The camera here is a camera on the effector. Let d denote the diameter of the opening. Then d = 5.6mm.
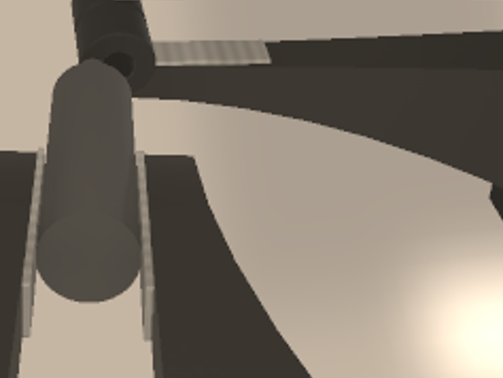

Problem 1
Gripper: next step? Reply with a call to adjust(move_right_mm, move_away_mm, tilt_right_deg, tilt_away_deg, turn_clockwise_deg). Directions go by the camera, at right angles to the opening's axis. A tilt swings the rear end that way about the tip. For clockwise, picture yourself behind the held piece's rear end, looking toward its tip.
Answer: adjust(4.5, 1.0, 4, 8, 0)
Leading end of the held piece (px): (92, 71)
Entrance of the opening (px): (118, 66)
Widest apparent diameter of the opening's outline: 32 px
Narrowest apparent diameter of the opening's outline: 27 px
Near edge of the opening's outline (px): (116, 53)
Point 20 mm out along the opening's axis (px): (132, 138)
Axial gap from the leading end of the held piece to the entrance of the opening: 1.6 mm
